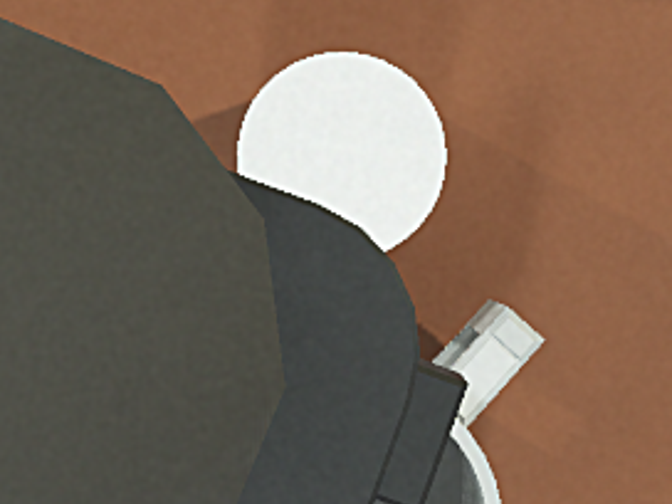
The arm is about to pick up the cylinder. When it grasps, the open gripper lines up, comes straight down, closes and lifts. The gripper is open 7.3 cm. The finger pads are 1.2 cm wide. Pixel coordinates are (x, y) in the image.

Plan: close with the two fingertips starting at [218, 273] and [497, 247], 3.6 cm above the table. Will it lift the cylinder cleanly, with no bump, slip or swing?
No.
